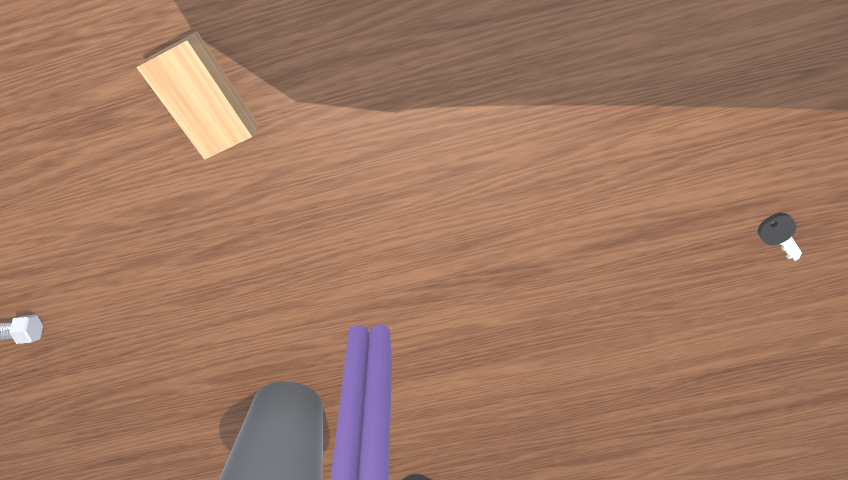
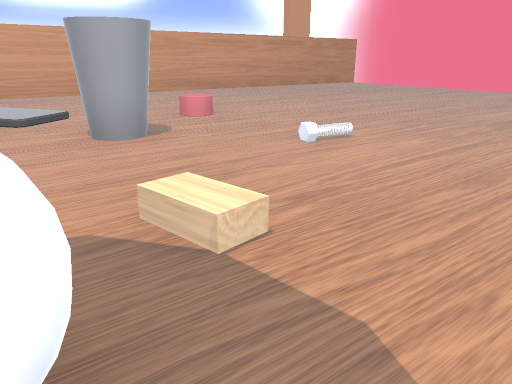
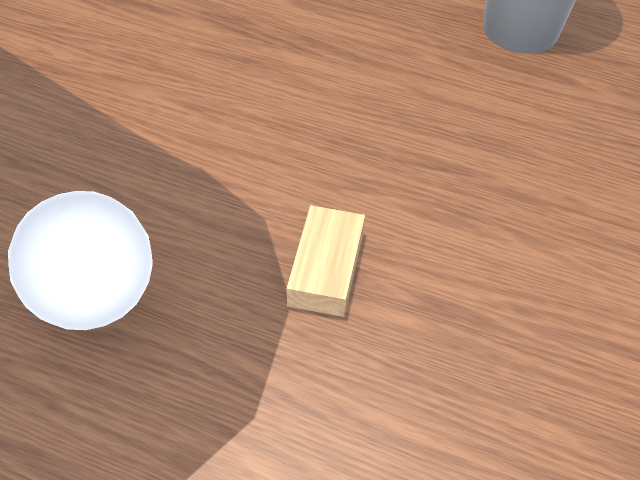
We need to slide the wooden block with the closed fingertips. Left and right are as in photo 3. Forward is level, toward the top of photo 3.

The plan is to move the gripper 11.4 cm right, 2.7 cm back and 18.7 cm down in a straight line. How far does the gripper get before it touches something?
All the way
